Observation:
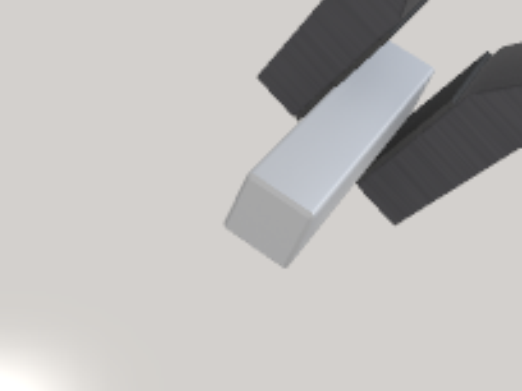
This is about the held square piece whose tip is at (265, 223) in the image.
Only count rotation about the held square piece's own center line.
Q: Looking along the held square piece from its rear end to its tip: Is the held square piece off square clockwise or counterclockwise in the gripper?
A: clockwise
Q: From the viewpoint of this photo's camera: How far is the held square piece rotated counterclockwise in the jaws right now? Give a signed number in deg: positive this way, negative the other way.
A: 18
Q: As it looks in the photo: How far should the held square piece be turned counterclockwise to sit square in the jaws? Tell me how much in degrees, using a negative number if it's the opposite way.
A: -18
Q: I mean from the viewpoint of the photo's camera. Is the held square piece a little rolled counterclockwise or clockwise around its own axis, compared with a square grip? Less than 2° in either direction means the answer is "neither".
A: counterclockwise
